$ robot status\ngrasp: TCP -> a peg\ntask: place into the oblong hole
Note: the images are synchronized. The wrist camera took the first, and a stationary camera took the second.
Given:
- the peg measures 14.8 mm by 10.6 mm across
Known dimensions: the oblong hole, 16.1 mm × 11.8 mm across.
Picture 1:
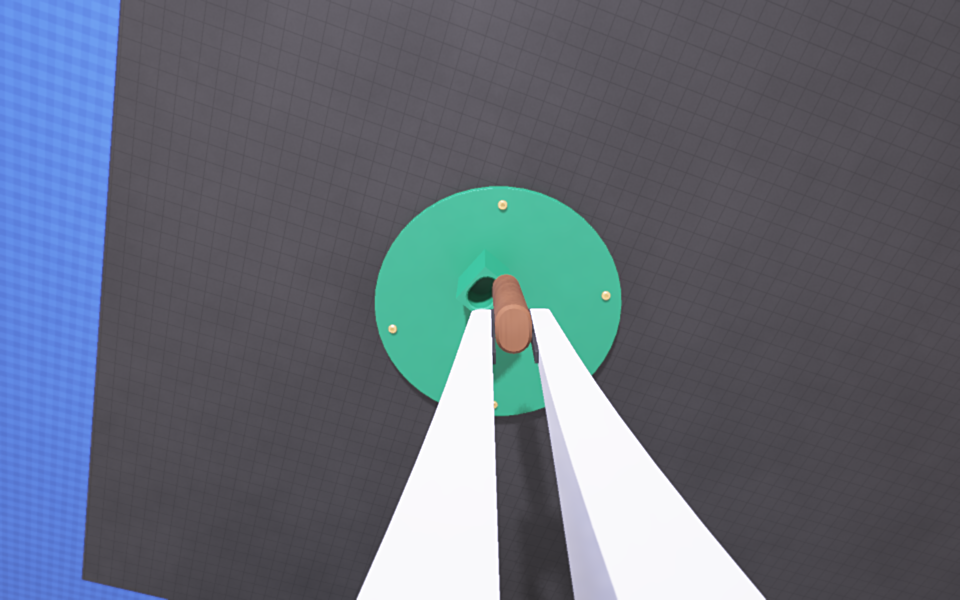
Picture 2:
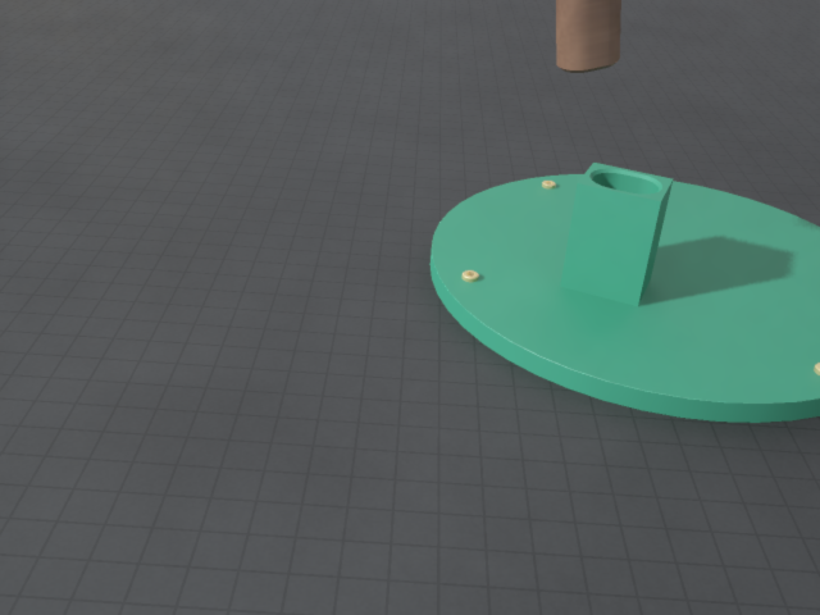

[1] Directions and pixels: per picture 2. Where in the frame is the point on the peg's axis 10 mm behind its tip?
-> x=588, y=21
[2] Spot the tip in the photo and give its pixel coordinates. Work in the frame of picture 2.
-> x=588, y=64
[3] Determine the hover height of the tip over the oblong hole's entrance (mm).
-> 26.0 mm
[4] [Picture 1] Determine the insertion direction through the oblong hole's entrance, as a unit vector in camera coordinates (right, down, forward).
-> [0.01, -0.37, 0.93]
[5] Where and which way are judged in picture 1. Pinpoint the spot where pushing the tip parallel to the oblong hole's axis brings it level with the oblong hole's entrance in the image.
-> x=503, y=271
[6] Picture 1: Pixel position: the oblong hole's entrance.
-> x=483, y=293
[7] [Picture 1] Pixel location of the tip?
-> x=506, y=292
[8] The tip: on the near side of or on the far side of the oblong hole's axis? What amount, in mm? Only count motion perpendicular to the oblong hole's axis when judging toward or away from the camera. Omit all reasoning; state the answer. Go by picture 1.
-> near side, 10.0 mm
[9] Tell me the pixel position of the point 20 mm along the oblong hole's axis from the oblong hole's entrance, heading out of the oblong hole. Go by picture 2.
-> x=641, y=100
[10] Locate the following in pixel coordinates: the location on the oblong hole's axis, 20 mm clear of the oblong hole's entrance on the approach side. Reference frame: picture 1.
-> x=483, y=311
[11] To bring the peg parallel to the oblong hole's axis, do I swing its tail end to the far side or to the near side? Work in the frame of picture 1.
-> far side
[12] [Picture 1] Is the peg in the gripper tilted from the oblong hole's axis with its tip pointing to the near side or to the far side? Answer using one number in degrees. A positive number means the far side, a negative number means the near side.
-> +10
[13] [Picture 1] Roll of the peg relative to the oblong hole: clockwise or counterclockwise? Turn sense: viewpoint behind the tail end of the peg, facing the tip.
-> counterclockwise
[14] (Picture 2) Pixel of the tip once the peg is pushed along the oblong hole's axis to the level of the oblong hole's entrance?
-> x=571, y=169
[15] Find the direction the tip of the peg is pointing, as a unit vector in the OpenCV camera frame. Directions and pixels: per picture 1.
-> [0.01, -0.21, 0.98]
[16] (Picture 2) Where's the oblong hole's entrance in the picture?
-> x=625, y=181
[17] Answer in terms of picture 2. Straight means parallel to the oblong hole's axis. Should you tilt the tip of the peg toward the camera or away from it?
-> toward
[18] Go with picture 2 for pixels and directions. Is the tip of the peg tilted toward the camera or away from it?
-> away
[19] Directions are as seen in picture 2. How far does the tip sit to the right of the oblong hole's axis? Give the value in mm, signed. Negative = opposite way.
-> -13.5
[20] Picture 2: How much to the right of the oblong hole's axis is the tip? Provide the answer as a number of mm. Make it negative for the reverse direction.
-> -13.5
